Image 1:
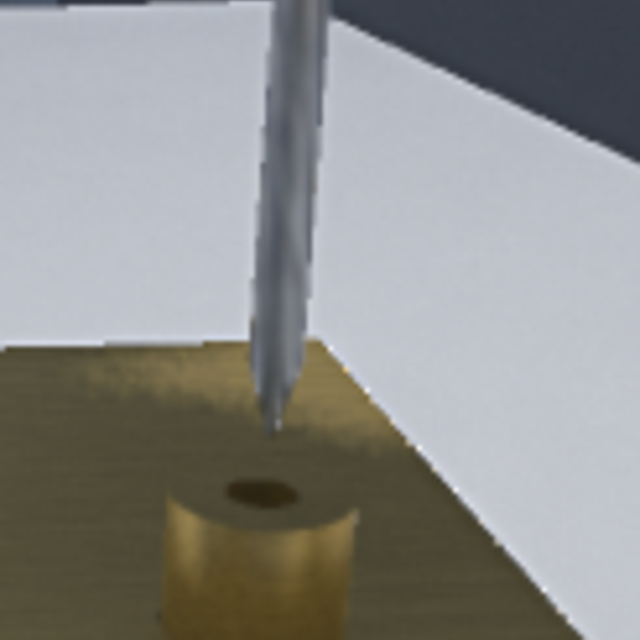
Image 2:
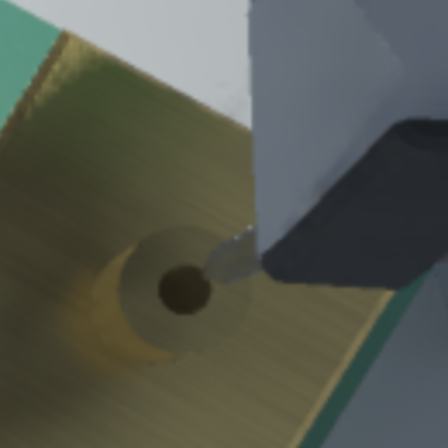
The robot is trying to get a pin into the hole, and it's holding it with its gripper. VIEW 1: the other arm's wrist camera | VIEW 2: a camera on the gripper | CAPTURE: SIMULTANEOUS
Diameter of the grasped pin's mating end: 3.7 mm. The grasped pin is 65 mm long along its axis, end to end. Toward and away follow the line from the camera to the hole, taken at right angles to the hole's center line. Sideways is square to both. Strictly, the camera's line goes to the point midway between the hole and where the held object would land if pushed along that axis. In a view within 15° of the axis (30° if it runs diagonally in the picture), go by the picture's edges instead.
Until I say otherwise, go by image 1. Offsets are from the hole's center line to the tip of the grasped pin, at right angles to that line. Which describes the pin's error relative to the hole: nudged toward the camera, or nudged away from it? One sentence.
It's nudged toward the camera.

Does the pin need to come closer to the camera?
No.

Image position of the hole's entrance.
[261, 493]

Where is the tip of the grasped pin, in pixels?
[270, 437]

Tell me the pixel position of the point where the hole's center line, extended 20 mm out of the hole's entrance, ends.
[281, 215]

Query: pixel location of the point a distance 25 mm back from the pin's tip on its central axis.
[295, 79]

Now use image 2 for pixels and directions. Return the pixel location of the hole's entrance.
[184, 289]

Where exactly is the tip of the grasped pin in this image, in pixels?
[204, 275]

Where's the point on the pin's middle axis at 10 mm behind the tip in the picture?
[247, 253]

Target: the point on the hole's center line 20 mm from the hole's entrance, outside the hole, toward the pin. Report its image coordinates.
[273, 246]

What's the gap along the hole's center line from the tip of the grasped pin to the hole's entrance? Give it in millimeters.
4.4 mm

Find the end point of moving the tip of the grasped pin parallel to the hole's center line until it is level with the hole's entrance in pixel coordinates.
[187, 283]

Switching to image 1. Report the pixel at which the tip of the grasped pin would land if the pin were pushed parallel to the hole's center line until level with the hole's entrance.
[265, 497]
